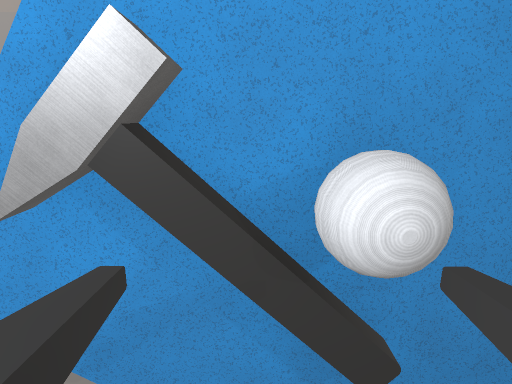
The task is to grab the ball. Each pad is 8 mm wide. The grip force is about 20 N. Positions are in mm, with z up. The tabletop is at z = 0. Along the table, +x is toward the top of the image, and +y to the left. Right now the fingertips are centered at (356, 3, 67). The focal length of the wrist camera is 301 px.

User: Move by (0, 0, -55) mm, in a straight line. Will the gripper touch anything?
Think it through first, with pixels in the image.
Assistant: Path of the gripper's tip: (284, 276) to (273, 221)
Height above the table: 67 mm to 12 mm
After 13 mm, a finger hits the ball at (421, 250).
Answer: Yes
